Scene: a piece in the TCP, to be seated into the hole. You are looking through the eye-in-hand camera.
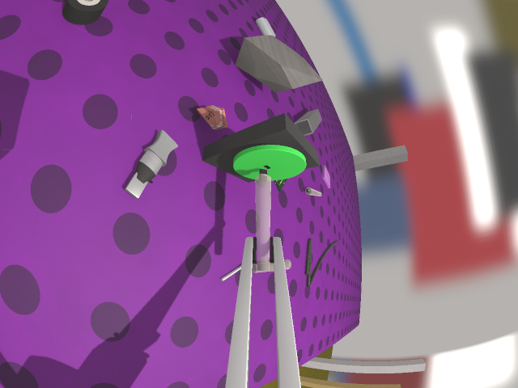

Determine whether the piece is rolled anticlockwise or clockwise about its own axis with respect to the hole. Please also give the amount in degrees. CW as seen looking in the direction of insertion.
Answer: Unclear from this view: somewhere between 20° anticlockwise and 81° anticlockwise. I'd look again from closer, or from another side.
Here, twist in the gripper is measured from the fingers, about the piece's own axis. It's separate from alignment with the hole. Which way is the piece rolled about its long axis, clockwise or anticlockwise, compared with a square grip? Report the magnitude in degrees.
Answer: Can't tell exactly from this view: somewhere between 47° clockwise and 14° anticlockwise. I'd look again from closer, or from another side.
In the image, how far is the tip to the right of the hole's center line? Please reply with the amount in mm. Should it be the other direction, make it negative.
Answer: -3.2
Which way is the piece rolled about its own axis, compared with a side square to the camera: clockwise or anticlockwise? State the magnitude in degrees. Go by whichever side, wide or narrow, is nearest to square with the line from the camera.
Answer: Can't tell exactly from this view: probably between 45° clockwise and 16° anticlockwise. A closer look or another angle would help.
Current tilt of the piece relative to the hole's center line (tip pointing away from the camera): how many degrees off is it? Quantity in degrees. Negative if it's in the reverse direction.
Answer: -1
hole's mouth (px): (267, 167)
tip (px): (263, 169)
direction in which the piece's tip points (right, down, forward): [0.00, -0.96, 0.27]
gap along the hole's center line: 1.0 mm
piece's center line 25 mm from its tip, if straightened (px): (263, 199)
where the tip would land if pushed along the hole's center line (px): (263, 168)
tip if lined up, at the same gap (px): (267, 168)
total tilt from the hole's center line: 1°
